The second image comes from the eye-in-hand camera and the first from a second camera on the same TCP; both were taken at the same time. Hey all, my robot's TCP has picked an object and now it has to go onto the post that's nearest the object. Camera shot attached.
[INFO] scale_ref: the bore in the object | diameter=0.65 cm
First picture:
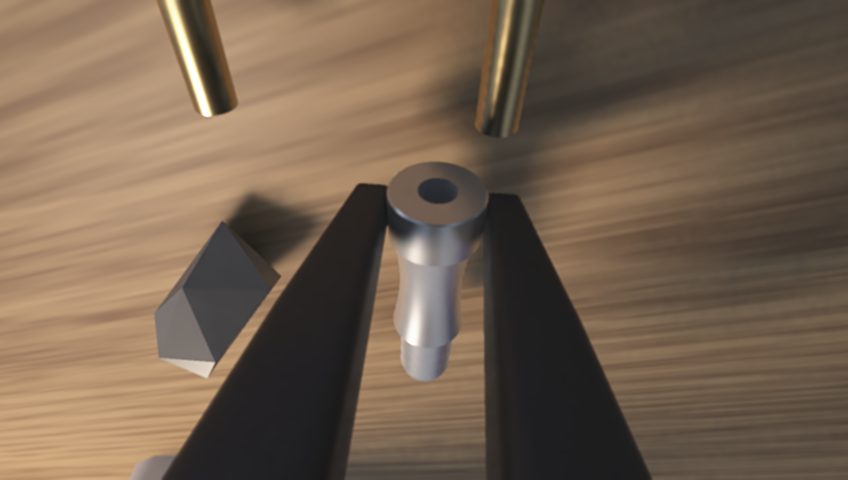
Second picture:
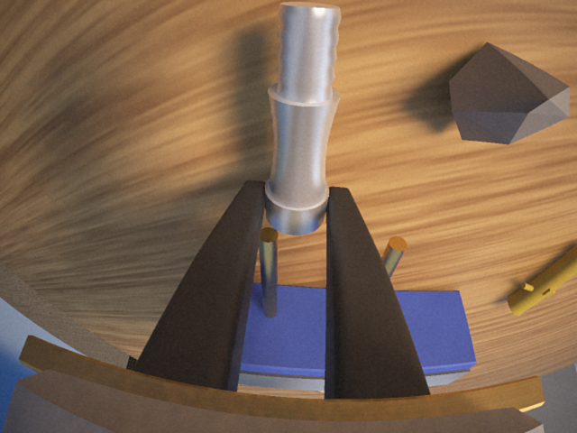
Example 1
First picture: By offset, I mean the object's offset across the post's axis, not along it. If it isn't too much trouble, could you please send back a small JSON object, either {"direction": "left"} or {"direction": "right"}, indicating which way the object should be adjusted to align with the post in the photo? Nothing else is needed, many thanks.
{"direction": "right"}
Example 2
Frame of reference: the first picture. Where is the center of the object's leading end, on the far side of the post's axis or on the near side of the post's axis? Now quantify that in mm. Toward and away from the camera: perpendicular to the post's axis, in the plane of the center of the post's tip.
near side, 2 mm
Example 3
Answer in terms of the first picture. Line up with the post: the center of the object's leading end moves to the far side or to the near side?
far side
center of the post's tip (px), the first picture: (496, 125)
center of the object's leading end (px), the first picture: (437, 190)
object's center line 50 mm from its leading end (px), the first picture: (425, 356)
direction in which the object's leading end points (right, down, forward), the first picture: [0.04, -0.70, -0.71]
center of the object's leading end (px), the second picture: (295, 213)
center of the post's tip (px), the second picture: (268, 234)
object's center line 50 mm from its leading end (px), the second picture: (309, 15)
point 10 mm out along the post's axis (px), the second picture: (267, 211)
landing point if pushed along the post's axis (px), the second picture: (293, 240)
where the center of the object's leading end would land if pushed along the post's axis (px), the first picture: (442, 127)
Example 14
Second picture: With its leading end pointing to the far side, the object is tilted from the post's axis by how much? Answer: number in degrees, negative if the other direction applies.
0
